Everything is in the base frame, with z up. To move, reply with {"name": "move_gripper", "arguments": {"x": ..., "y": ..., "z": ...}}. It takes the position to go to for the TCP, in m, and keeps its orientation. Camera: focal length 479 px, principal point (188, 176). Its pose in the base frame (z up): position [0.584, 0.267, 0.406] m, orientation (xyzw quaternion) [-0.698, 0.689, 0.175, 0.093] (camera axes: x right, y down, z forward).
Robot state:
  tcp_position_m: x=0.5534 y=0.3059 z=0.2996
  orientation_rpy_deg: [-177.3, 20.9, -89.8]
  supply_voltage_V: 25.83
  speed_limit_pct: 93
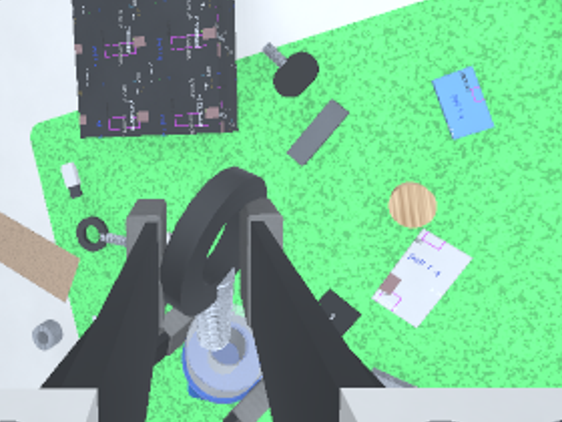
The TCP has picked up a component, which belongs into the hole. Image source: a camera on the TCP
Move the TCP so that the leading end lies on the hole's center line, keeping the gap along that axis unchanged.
{"name": "move_gripper", "arguments": {"x": 0.5523, "y": 0.3011, "z": 0.2985}}

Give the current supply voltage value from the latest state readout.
25.83 V
